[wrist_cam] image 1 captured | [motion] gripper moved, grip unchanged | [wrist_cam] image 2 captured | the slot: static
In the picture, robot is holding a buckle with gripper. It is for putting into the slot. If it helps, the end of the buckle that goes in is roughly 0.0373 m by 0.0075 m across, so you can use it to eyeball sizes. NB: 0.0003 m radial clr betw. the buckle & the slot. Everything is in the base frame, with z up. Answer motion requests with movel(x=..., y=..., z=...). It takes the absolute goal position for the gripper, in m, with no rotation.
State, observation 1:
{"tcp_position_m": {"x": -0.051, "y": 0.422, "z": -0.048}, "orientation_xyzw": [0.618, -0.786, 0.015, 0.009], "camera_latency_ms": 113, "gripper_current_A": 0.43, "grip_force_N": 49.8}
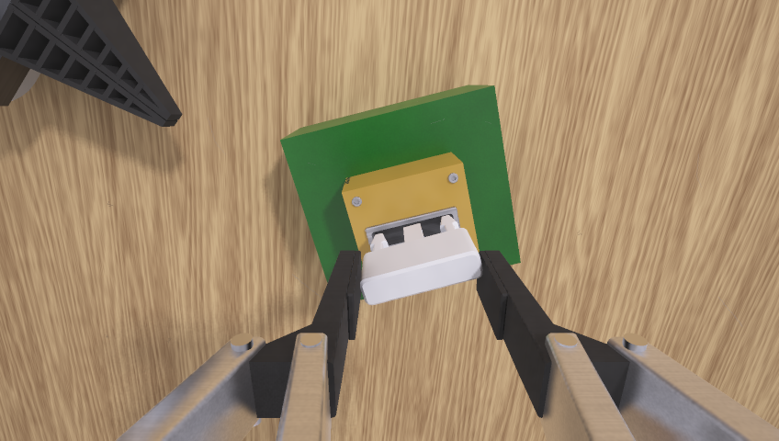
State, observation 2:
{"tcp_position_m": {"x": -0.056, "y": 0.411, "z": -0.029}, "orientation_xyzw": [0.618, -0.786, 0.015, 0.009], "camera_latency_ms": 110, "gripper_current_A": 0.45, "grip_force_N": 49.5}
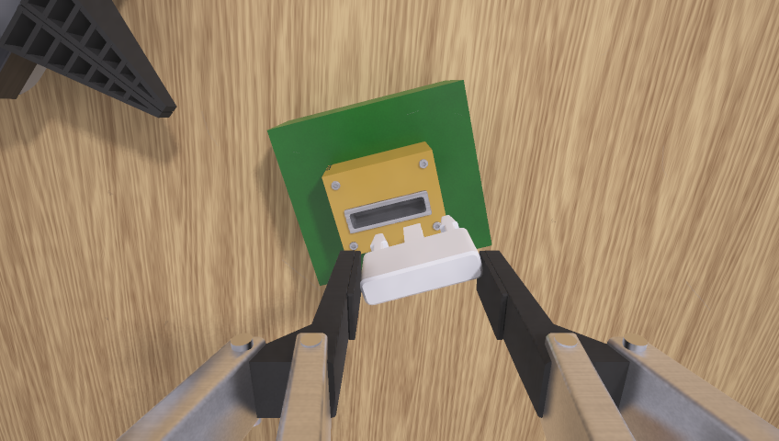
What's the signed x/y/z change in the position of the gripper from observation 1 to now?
{"x": -0.005, "y": -0.011, "z": 0.019}
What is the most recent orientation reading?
[0.618, -0.786, 0.015, 0.009]
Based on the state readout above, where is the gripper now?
{"x": -0.056, "y": 0.411, "z": -0.029}
